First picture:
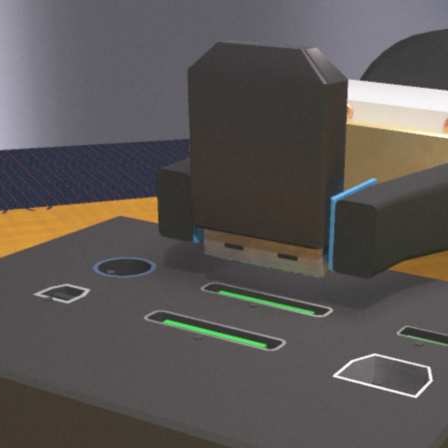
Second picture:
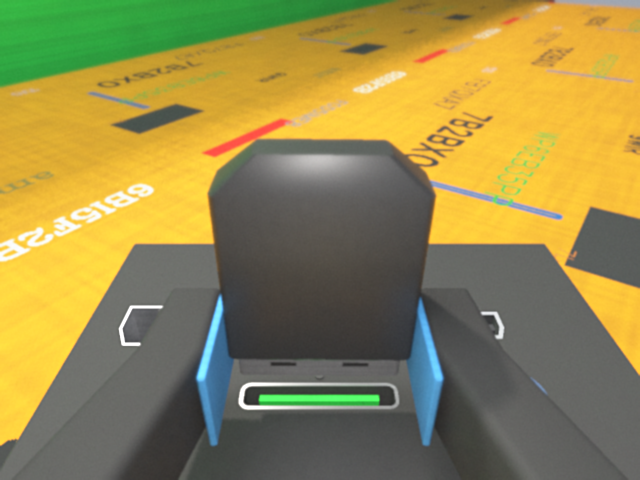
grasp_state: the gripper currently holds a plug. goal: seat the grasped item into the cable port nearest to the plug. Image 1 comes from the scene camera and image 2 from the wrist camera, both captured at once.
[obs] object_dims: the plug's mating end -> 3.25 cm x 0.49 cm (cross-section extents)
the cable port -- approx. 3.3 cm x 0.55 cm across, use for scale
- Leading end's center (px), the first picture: (265, 263)
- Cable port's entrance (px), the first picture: (265, 299)
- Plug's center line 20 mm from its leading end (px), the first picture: (266, 178)
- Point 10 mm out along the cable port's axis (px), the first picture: (265, 259)
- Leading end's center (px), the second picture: (319, 367)
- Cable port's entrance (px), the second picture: (319, 395)
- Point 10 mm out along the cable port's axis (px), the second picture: (319, 363)
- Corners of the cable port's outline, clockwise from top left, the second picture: (245, 385), (393, 385), (396, 406), (241, 406)
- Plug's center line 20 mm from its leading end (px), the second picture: (320, 291)
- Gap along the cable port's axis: 9 mm
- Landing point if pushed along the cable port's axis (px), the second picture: (319, 395)
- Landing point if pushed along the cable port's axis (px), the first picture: (265, 299)
